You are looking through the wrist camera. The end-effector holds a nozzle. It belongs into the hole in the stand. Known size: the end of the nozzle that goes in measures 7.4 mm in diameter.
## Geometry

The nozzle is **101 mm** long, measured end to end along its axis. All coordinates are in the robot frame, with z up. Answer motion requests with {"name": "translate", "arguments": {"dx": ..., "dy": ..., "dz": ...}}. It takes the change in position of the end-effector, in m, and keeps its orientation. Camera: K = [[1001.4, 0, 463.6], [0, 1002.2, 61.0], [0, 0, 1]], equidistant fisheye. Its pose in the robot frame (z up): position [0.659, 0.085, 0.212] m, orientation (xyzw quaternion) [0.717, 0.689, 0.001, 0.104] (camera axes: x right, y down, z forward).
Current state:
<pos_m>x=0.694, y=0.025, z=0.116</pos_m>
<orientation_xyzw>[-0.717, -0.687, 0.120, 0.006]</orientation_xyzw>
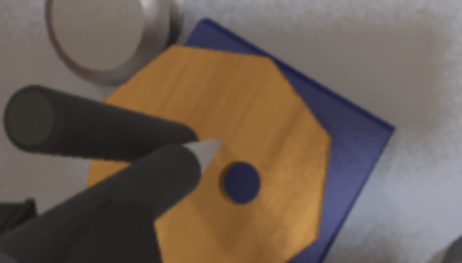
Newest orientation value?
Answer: [-0.717, -0.687, 0.120, 0.006]

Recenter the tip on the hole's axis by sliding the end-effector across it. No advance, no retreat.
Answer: {"name": "translate", "arguments": {"dx": 0.008, "dy": 0.004, "dz": 0.001}}

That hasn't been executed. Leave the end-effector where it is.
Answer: {"name": "translate", "arguments": {"dx": 0.000, "dy": 0.000, "dz": 0.000}}
